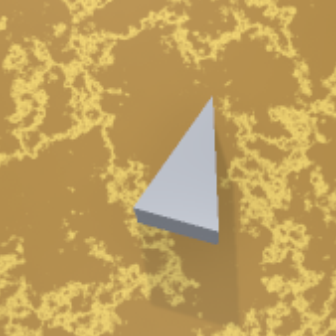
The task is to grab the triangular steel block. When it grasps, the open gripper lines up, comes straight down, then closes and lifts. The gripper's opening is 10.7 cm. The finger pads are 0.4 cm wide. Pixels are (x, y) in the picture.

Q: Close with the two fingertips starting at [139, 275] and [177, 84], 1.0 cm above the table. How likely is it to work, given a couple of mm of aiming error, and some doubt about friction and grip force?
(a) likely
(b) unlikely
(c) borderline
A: b
